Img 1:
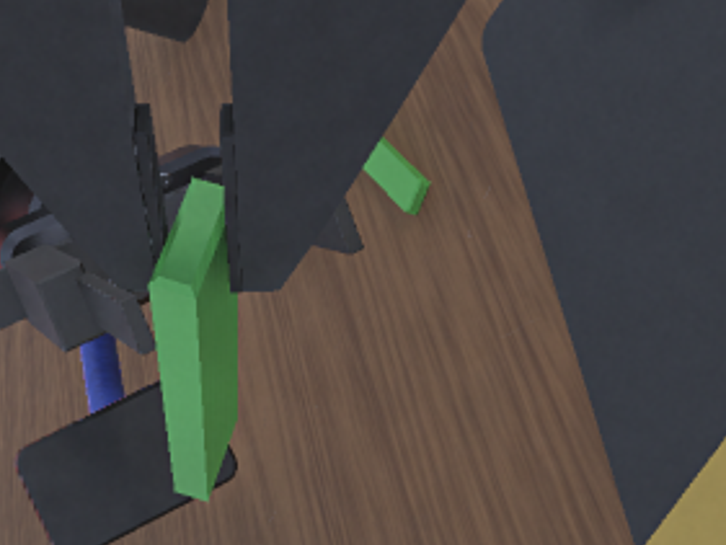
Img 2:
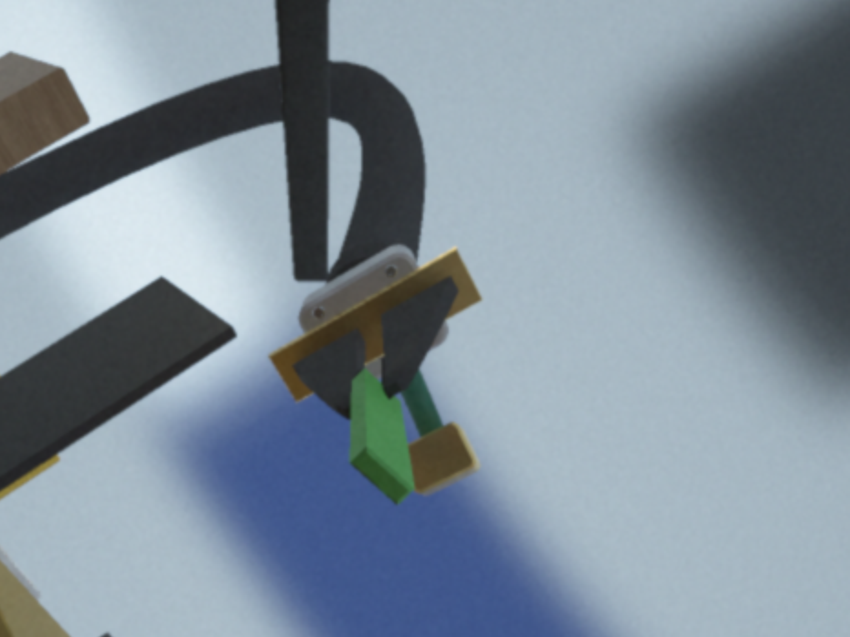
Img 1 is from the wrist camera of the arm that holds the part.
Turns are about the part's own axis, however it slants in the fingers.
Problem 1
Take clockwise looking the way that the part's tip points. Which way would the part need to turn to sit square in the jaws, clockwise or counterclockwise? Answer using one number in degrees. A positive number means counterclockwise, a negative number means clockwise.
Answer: 18
